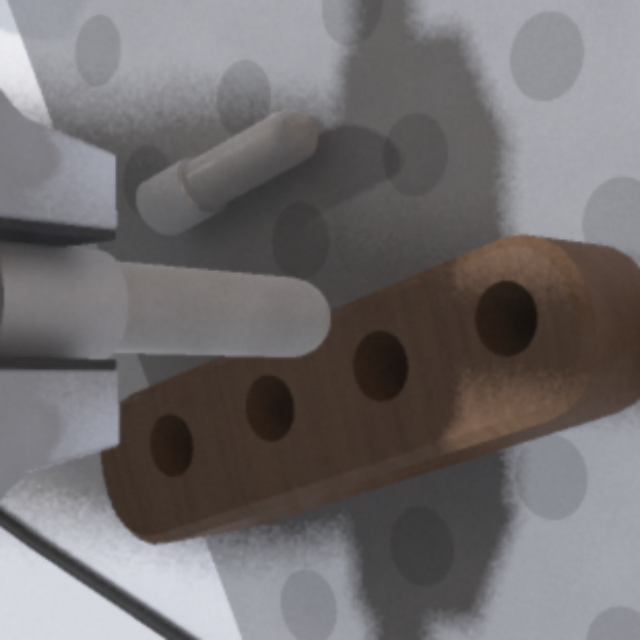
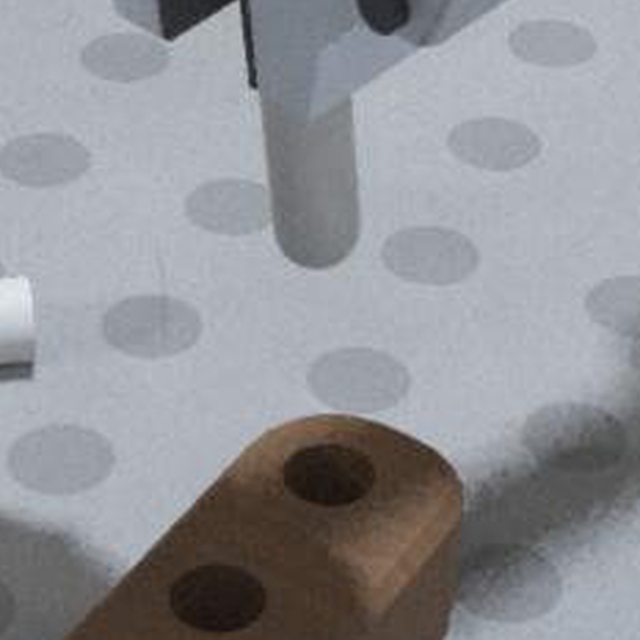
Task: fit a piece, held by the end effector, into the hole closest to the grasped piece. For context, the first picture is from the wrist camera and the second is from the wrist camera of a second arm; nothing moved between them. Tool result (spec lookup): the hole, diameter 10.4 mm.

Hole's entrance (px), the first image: [506, 318]
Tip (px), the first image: [320, 319]
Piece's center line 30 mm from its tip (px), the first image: [60, 303]
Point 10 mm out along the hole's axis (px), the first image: [460, 317]
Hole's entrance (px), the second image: [329, 474]
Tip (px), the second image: [320, 259]
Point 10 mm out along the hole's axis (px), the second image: [333, 404]
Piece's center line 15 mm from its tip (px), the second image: [309, 137]
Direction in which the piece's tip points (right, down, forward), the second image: [0.09, 0.65, 0.75]
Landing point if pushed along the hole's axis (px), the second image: [308, 490]
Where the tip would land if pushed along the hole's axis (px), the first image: [485, 322]
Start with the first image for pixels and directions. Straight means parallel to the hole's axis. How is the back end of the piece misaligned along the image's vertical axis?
Tilted up
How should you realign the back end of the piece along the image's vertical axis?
Tilt it down
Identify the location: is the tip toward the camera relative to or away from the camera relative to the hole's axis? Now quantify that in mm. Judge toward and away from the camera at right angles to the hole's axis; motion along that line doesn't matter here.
Away, 3.5 mm
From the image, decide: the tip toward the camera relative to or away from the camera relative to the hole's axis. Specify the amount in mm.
Away, 3.5 mm
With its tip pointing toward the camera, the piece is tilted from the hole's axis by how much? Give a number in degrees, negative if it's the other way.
7
